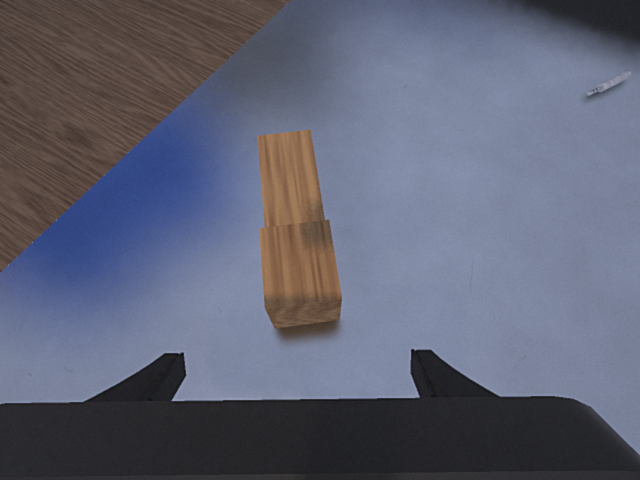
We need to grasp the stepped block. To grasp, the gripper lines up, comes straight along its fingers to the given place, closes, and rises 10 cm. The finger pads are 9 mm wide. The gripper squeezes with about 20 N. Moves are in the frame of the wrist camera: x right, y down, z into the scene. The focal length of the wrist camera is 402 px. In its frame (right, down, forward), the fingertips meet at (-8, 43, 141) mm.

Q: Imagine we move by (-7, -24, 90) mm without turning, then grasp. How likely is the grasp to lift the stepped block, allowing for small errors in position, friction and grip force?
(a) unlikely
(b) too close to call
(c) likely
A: b
